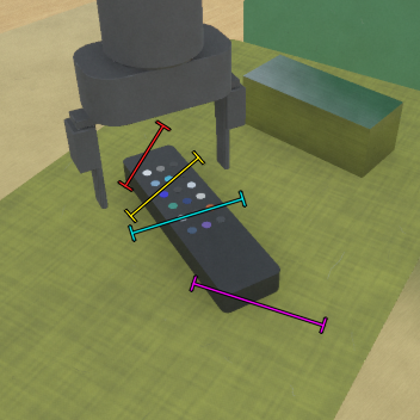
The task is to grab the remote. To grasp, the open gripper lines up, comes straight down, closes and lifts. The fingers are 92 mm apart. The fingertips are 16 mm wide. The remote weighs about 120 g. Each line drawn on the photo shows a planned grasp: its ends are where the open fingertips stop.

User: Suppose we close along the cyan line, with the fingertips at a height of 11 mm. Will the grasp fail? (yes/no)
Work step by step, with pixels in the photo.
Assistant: Open fingertips: (132, 233) and (242, 198)
Way in: clear.
The fingers overlap it by 7 mm from their tips.
Width at the pads: 46 mm
Once gripped, the pads press on it head-on.
Weight: about 120 g
Center of mass: (194, 219), 3 mm horizontally from the middle of where it's gripped
The pads can hold that.
Answer: no
